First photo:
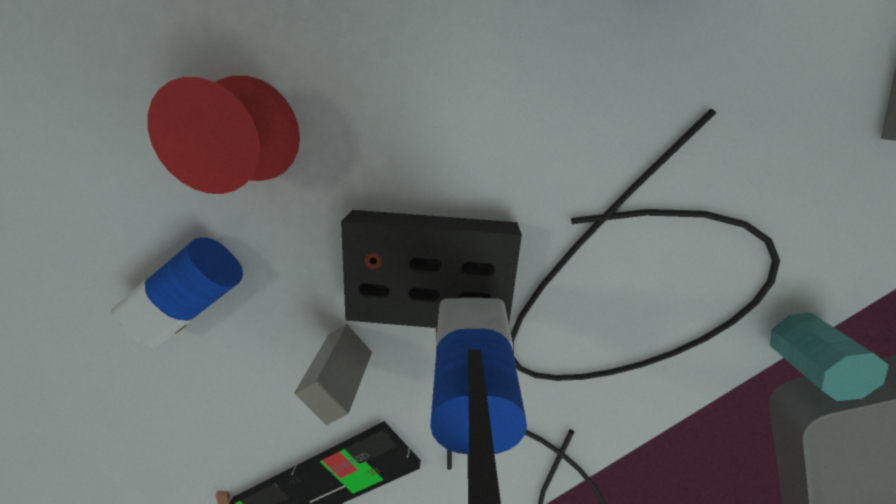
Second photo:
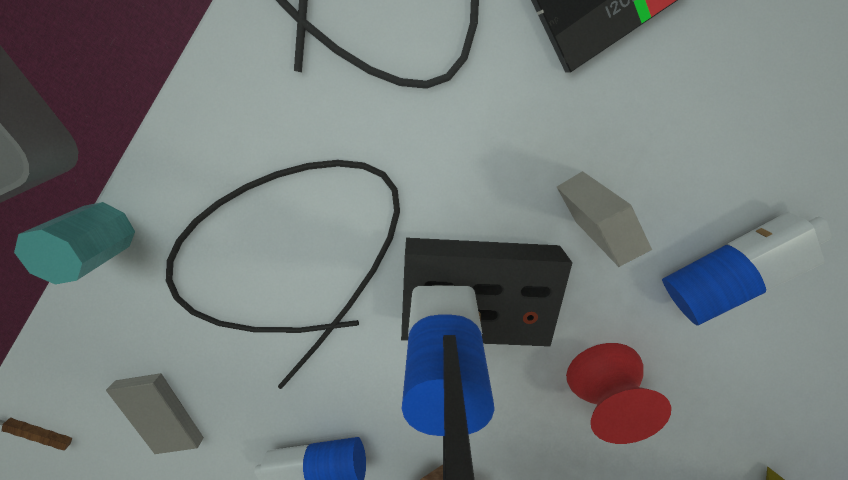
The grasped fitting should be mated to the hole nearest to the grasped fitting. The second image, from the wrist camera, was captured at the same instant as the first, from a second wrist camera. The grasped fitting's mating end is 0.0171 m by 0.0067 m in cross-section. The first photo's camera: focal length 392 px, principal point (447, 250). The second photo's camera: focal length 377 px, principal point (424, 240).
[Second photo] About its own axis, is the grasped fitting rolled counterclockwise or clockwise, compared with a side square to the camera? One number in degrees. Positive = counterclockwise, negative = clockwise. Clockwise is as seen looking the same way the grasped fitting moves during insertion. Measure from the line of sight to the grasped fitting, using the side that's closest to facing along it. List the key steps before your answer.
Across its tip, its midline runs from (429, 289) to (456, 290)
Square to the camera, that would run from (429, 290) to (456, 289)
So it's rolled about 2° clockwise
Final answer: -2
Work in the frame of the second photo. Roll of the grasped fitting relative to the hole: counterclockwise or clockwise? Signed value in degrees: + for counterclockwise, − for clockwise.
4
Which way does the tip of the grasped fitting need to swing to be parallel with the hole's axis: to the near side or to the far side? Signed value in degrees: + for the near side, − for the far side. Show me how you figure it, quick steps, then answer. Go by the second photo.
Tip at (442, 289)
30 mm back along its center line: (444, 320)
If it were straight, that would be at (446, 322)
The difference has a component of 1.6 px to the near side
At about 1.58 px/mm, that's 1.6 / 1.58 = 1.0 mm
Its tail end leans asin(1.0 / 30) = 2° that way, so its tip points to the far side
Final answer: 2
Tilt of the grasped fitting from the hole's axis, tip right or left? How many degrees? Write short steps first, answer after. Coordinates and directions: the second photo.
Tip at (442, 289)
30 mm back along its center line: (444, 320)
If it were straight, that would be at (446, 322)
The difference has a component of 1.7 px left
At about 1.96 px/mm, that's 1.7 / 1.96 = 0.9 mm
Its tail end leans asin(0.9 / 30) = 2° that way, so its tip points right
Final answer: 2 degrees right
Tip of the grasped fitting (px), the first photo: (471, 302)
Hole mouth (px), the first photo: (475, 299)
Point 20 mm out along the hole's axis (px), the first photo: (475, 318)
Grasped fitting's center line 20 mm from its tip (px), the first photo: (472, 323)
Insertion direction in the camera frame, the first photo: [0.06, -0.38, 0.92]
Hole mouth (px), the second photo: (439, 288)
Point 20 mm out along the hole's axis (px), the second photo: (440, 308)
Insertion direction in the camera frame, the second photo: [-0.01, -0.43, 0.90]
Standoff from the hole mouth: 2.9 mm
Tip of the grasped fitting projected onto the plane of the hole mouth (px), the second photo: (442, 287)
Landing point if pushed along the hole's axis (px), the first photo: (471, 299)
